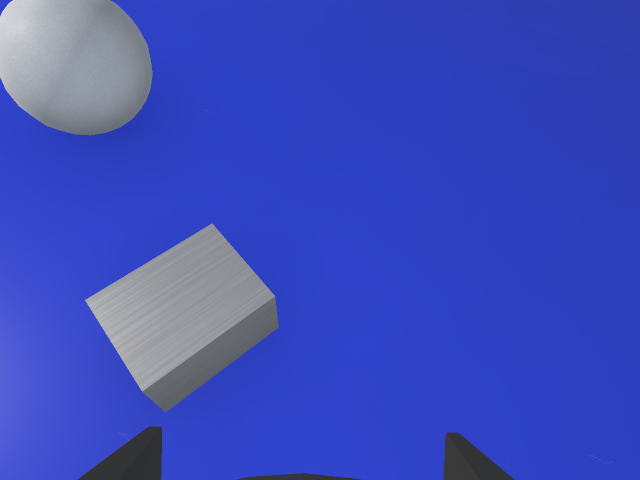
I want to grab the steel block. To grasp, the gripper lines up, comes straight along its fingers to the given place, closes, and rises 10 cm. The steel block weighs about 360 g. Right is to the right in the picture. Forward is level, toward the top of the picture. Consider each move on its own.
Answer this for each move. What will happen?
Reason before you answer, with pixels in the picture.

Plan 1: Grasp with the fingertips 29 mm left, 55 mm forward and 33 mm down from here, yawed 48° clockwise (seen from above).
Open fingertips: (178, 249) and (289, 385)
Their height above the table: -2 mm
Way in: a finger hits the table at (151, 256).
Answer: A finger hits the table on the way in.

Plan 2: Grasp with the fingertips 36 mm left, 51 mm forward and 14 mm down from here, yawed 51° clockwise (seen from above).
Open fingertips: (151, 227) and (261, 382)
Their height above the table: 18 mm
Way in: clear.
The fingers overlap it by 16 mm from their tips.
Width at the pads: 36 mm
Once gripped, the pads press on it head-on.
Weight: about 360 g
Center of mass: (189, 314)
The pads can hold that.
Answer: It's held firmly, and lifts cleanly.

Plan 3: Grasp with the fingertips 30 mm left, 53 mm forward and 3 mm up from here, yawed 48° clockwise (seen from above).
Open fingertips: (152, 198) and (284, 354)
Their height above the table: 34 mm
Way in: clear.
Between the pads: nothing. They close 4 mm short of it.
Answer: The fingers miss it, and close on air.

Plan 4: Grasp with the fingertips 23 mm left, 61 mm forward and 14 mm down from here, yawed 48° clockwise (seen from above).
Open fingertips: (185, 210) and (307, 349)
Their height above the table: 17 mm
Way in: clear.
The fingers overlap it by 17 mm from their tips.
Width at the pads: 36 mm
Once gripped, the pads press on it head-on.
Weight: about 360 g
Center of mass: (189, 314)
The pads can hold that.
Answer: It's held firmly, and lifts cleanly.

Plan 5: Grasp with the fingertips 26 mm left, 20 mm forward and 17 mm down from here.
Open fingertips: (104, 389) and (338, 395)
Their height above the table: 14 mm
Way in: clear.
The fingers overlap it by 12 mm from their tips.
They meet a corner or a slope.
That's too steep for friction to hold.
Answer: It slips out as the fingers close.

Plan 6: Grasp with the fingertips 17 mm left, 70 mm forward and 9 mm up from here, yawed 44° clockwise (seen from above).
Open fingertips: (189, 155) and (338, 287)
Their height above the table: 40 mm
Way in: clear.
Between the pads: nothing. They close 16 mm to the side of it.
Answer: The fingers miss it, and close on air.

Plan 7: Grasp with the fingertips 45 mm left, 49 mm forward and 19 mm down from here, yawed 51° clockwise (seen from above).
Open fingertips: (130, 239) and (233, 393)
Their height above the table: 12 mm
Way in: clear.
The fingers overlap it by 23 mm from their tips.
Width at the pads: 37 mm
Once gripped, the pads press on it head-on.
Weight: about 360 g
Center of mass: (189, 314)
The pads can hold that.
Answer: It's held firmly, and lifts cleanly.

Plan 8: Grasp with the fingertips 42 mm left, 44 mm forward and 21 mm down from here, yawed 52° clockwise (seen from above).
Open fingertips: (138, 252) and (240, 412)
Their height above the table: 10 mm
Way in: clear.
The fingers overlap it by 25 mm from their tips.
Width at the pads: 37 mm
Once gripped, the pads press on it head-on.
Weight: about 360 g
Center of mass: (189, 314)
The pads can hold that.
Answer: It's held firmly, and lifts cleanly.
